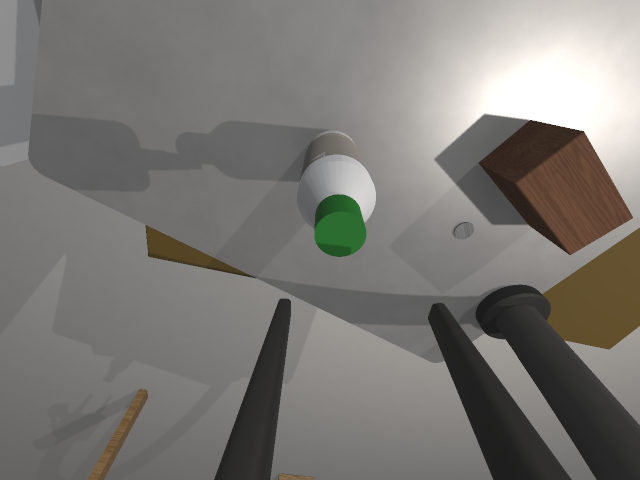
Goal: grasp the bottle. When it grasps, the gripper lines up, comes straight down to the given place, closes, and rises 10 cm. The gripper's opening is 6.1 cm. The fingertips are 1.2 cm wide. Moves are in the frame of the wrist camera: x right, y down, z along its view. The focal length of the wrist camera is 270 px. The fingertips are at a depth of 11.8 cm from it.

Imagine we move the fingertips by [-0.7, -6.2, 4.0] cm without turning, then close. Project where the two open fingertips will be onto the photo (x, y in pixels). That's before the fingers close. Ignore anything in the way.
[287, 184] and [391, 188]

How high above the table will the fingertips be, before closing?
13.1 cm

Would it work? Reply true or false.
false

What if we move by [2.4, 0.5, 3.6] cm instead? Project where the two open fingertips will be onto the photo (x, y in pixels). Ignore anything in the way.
[340, 300] and [447, 303]

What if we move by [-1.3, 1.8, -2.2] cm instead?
[248, 373] and [420, 377]
